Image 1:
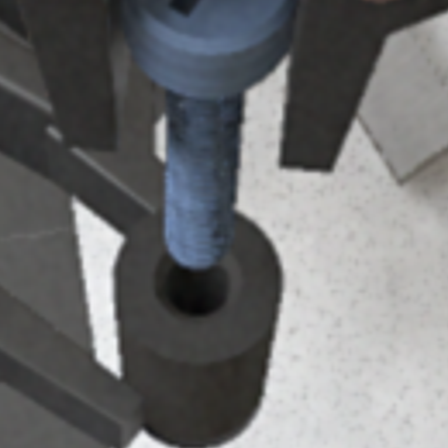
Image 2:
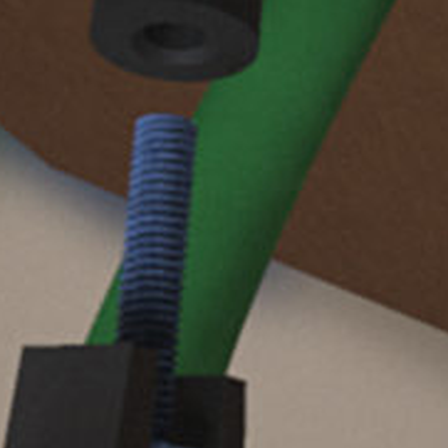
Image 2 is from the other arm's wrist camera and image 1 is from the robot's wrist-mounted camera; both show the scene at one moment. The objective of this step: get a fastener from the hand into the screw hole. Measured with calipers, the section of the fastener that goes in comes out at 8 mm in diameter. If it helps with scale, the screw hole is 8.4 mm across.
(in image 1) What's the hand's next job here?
It's lined up and straight, so guide it straight in.
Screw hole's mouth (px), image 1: [197, 281]
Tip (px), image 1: [199, 237]
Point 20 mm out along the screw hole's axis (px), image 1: [201, 198]
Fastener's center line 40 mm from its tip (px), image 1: [209, 12]
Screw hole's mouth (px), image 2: [174, 44]
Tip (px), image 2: [167, 125]
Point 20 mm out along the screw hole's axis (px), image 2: [160, 194]
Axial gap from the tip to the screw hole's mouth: 11.0 mm
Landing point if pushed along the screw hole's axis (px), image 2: [174, 44]
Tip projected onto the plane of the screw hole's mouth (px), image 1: [197, 280]

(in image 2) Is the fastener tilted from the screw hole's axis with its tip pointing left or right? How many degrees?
0°

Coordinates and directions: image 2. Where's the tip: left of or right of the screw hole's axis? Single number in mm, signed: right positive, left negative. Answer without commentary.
0.0
